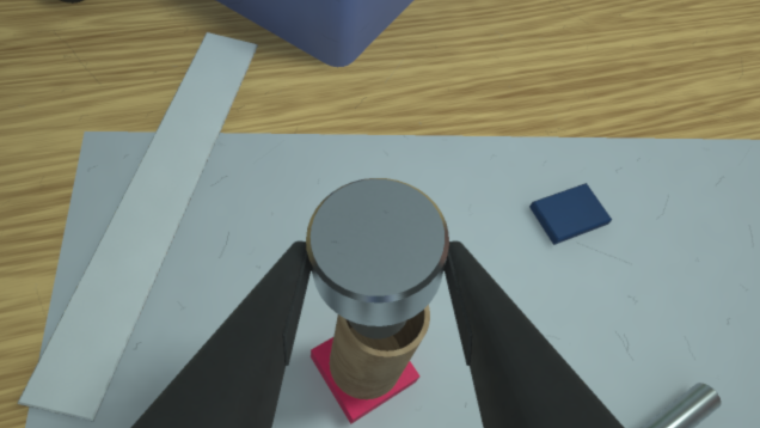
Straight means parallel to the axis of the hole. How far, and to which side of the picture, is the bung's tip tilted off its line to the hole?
7° to the right

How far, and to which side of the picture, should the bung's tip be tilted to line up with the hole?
7° to the left

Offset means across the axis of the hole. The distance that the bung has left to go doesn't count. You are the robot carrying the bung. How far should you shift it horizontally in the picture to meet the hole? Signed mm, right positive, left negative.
+2 mm

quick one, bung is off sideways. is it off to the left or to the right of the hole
to the left
